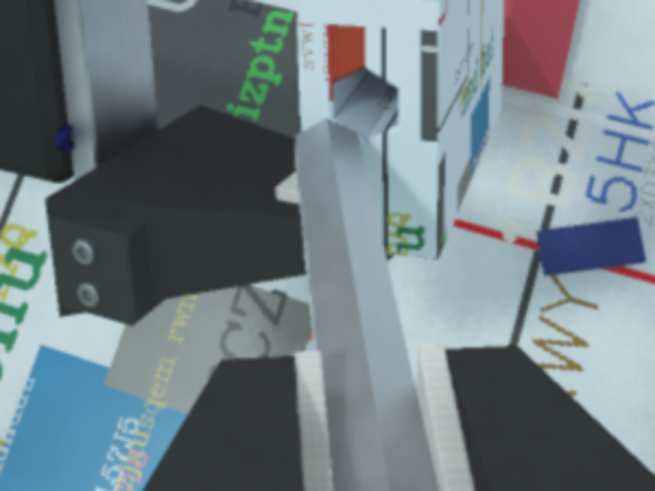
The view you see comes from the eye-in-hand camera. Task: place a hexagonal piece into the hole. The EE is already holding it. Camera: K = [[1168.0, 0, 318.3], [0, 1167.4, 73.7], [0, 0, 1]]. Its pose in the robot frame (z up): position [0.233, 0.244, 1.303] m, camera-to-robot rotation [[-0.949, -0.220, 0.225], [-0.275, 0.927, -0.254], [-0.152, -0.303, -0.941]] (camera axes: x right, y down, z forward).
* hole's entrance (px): [364, 105]
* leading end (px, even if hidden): [326, 149]
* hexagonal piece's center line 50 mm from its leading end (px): [360, 358]
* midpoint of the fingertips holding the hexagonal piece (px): [367, 405]
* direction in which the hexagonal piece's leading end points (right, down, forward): [-0.06, -0.35, 0.93]
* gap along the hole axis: 4.1 mm
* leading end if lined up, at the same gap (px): [356, 116]
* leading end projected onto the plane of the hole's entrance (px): [334, 138]
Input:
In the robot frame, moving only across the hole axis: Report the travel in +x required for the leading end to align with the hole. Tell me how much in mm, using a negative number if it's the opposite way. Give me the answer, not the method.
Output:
-3.5
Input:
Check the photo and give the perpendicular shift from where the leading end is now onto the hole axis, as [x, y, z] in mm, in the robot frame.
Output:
[-3.5, -4.7, 3.7]
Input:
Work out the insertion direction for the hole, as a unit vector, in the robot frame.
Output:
[0.00, -0.62, -0.79]
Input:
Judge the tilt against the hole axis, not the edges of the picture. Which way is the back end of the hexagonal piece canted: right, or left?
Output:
It's canted right.
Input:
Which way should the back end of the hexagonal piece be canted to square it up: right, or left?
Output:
It should be canted left.
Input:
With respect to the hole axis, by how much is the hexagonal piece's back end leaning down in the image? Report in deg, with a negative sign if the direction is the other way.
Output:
0
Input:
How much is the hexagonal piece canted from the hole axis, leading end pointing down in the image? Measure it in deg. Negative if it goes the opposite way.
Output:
0
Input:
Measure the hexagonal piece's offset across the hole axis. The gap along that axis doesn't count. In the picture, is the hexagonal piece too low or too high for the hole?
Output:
It's too low in the picture.
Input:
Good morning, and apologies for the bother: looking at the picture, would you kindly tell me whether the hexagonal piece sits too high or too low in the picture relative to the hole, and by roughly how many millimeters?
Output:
Too low, by 5.5 mm
